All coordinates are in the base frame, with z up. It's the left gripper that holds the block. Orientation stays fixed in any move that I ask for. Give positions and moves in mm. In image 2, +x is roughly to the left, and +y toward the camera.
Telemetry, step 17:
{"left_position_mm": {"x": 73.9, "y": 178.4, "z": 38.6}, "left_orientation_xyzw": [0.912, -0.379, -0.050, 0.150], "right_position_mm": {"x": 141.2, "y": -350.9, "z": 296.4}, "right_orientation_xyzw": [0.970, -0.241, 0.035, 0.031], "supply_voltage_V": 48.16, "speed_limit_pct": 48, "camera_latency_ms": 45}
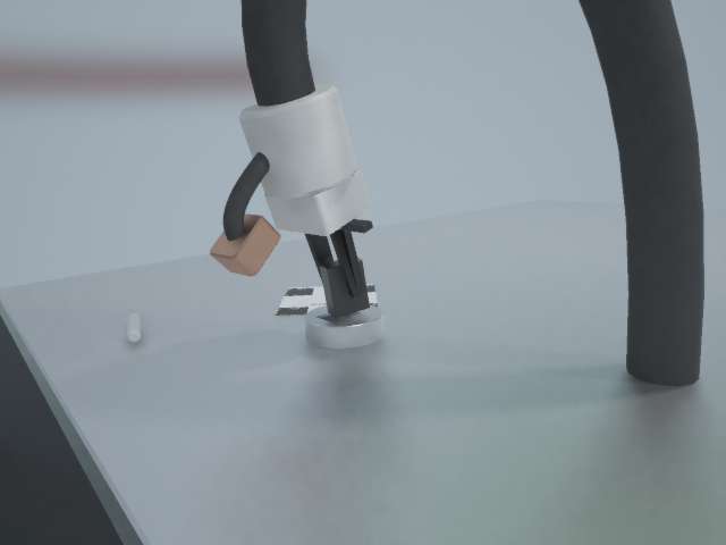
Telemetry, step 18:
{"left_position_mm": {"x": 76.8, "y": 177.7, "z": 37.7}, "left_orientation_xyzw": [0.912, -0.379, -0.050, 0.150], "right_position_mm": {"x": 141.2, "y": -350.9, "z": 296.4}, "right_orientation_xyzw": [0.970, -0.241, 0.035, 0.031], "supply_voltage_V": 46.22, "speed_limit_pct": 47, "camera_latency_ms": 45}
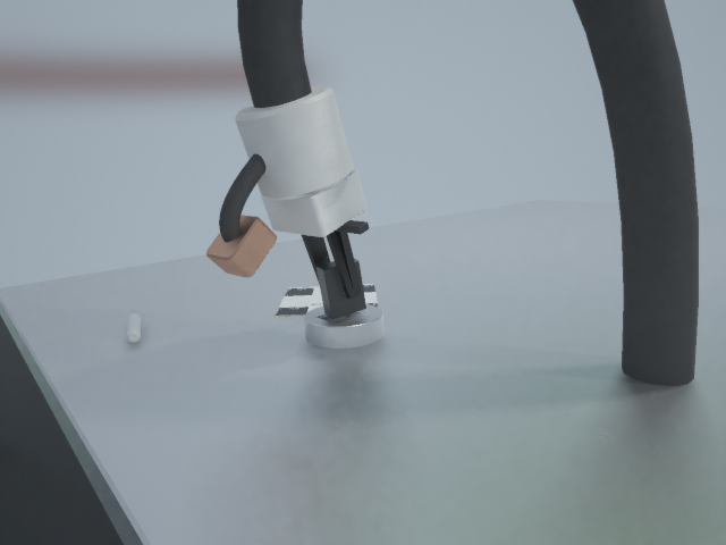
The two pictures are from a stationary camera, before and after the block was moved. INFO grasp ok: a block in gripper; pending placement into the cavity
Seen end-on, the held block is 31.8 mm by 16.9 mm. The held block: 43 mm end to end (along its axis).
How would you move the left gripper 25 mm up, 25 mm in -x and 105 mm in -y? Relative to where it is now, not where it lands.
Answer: {"x": -25.0, "y": -105.0, "z": 25.0}
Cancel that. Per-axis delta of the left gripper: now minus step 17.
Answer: {"x": 2.9, "y": -0.7, "z": -0.9}
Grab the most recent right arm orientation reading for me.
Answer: [0.970, -0.241, 0.035, 0.031]
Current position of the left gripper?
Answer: {"x": 76.8, "y": 177.7, "z": 37.7}
